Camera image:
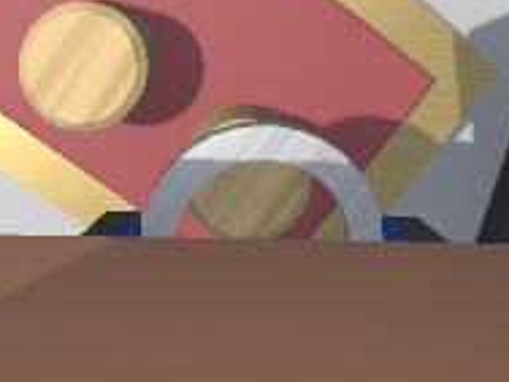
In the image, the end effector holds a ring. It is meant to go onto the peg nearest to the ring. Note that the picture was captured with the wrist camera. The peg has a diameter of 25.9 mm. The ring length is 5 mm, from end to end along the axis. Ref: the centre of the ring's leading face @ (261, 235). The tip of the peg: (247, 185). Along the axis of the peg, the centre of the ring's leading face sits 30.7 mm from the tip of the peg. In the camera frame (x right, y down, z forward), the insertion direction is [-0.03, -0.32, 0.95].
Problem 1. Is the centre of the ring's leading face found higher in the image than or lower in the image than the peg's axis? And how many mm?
0.5 mm lower

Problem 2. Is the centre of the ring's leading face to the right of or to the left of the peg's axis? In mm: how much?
1.2 mm right

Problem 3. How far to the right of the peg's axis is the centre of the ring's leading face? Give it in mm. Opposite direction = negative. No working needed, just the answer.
1.2

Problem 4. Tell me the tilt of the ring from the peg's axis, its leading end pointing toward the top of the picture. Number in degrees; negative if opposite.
0
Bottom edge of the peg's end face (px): (247, 237)
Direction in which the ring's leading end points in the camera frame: [-0.02, -0.32, 0.95]
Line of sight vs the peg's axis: 15°
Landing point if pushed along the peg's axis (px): (253, 187)
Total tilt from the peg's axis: 0°
